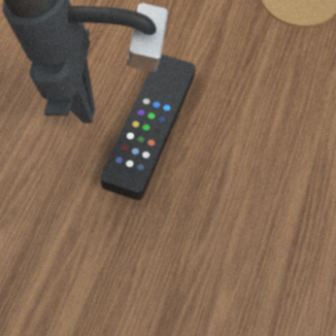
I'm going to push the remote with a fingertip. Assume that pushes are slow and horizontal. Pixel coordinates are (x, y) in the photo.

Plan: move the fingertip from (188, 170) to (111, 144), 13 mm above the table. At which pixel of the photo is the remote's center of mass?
(150, 123)

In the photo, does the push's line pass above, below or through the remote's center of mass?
Below it

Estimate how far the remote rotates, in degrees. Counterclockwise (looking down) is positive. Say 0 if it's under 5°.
-34
